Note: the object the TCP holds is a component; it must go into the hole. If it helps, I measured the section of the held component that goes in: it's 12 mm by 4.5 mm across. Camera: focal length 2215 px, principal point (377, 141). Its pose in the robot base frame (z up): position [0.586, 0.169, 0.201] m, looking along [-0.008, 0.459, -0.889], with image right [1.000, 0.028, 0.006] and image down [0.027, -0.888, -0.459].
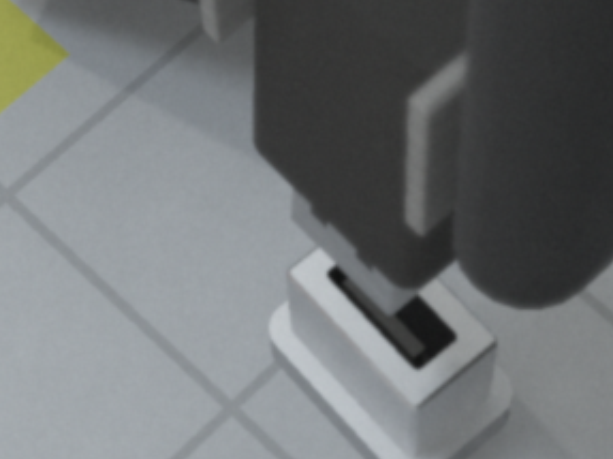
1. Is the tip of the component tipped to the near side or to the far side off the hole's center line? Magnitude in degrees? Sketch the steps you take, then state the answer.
If it were straight, the component would be seen about 24° from end-on
It's seen about 25° from end-on
Its tail end leans 25 - 24 = 1° to the far side, so its tip points to the near side
Answer: 1 degree to the near side
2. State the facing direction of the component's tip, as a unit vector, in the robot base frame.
[-0.05, -0.02, -1.00]
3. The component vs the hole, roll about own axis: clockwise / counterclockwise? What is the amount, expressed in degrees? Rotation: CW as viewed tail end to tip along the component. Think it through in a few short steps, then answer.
Across its tip, its midline runs from (309, 202) to (409, 301)
Matched to the hole, that would run from (311, 200) to (407, 302)
So it's rolled about 2° counterclockwise
Answer: 2 degrees counterclockwise
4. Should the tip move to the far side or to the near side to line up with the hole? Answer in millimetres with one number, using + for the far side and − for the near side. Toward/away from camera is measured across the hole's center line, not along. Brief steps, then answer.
Tip at (358, 251), hole at (391, 305)
Gap along the axis ≈ 17.2 mm
Pushed straight in, it lands at (359, 331)
Its miss has a component of 26.8 px to the near side
Scale that way ≈ 10.38 px/mm
Offset = 26.8 / 10.38 = 2.6 mm
Answer: 2.6
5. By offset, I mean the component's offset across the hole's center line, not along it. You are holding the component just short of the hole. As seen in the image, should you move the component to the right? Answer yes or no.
Yes
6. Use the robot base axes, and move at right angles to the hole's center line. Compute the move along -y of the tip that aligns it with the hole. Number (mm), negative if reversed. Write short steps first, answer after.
Move right ≈ 2.8 mm, along [1.00, 0.02, 0.00]
Move to the far side ≈ 2.6 mm, along [-0.02, 1.00, 0.00]
y: 2.8 × 0.02 + 2.6 × 1.0 = 2.7 mm
Answer: -2.7
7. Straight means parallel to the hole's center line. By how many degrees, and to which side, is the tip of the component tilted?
3° to the left
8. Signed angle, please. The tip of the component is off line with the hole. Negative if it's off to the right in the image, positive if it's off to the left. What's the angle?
3°
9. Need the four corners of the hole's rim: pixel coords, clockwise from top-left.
(323, 273), (366, 239), (460, 337), (416, 373)
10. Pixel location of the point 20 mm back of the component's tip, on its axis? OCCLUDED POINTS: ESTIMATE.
(372, 135)
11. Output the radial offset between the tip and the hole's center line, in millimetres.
3.8
